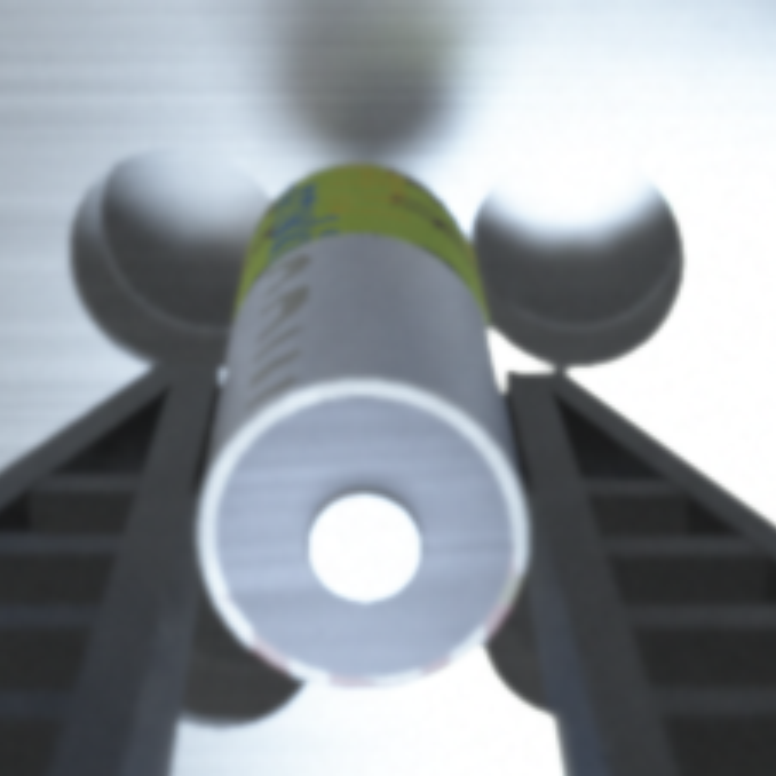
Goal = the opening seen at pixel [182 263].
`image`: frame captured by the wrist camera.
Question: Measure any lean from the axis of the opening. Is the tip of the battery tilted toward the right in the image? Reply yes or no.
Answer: no
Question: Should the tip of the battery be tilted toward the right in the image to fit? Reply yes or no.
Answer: yes
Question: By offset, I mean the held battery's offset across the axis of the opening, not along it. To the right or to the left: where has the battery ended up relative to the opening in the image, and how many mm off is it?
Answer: To the right, 19.2 mm
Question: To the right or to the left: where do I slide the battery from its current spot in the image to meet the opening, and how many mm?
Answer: To the left, 19.2 mm
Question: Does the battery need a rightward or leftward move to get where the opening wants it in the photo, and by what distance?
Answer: Leftward, 19.2 mm
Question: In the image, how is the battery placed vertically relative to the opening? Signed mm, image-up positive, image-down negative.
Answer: +5.3 mm
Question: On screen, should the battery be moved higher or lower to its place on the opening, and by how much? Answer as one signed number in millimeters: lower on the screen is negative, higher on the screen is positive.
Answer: -5.3 mm
